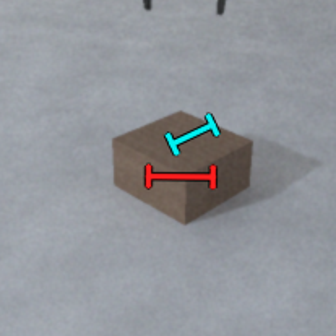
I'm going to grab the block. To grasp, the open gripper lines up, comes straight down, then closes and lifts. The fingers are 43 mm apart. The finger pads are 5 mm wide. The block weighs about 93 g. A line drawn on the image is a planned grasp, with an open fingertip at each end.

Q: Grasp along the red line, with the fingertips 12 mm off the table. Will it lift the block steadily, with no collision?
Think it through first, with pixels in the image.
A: Open fingertips: (148, 176) and (213, 177)
Way in: a finger hits the block at (215, 143).
Answer: No
